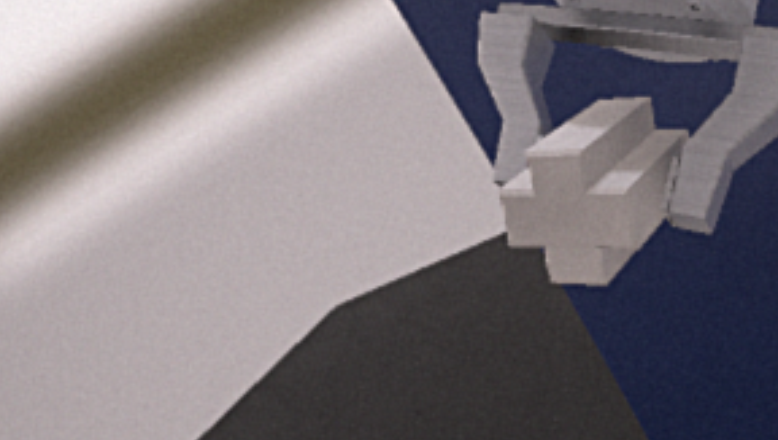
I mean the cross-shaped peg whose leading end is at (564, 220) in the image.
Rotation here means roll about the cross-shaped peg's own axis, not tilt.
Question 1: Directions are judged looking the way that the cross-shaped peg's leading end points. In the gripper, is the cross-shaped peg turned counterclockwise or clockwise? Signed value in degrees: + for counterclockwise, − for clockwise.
-11
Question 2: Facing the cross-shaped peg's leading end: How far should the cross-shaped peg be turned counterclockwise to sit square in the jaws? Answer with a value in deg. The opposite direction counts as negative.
-11
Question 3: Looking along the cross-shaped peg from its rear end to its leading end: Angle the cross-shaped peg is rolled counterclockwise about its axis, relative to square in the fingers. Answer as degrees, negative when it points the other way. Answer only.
-11
